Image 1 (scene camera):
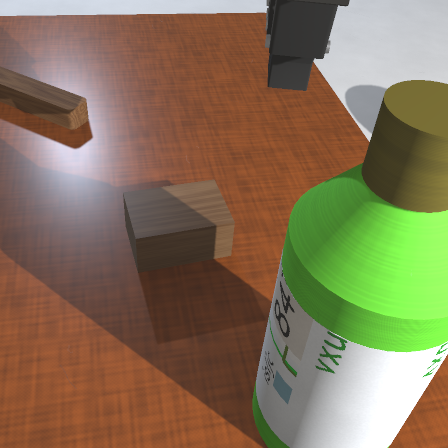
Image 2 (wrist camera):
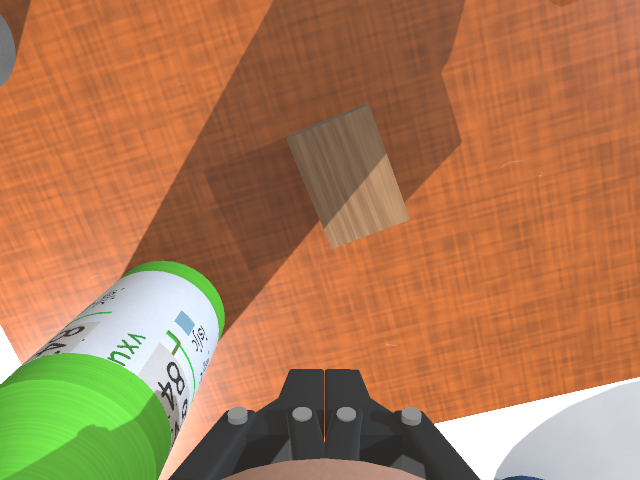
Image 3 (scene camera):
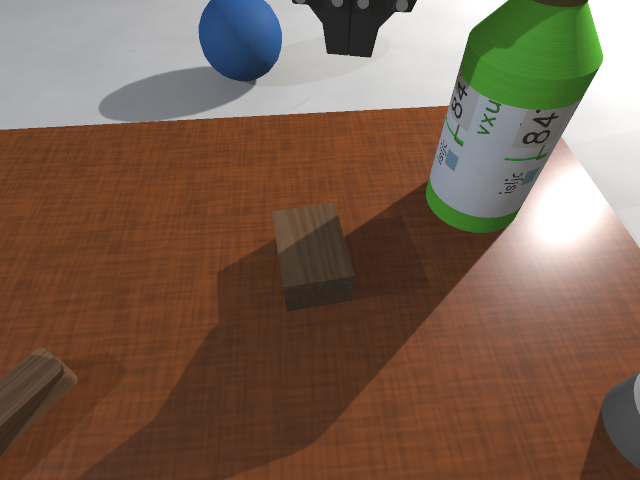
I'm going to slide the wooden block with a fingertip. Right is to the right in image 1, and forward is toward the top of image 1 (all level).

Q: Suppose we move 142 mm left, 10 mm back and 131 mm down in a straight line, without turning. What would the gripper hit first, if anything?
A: The table
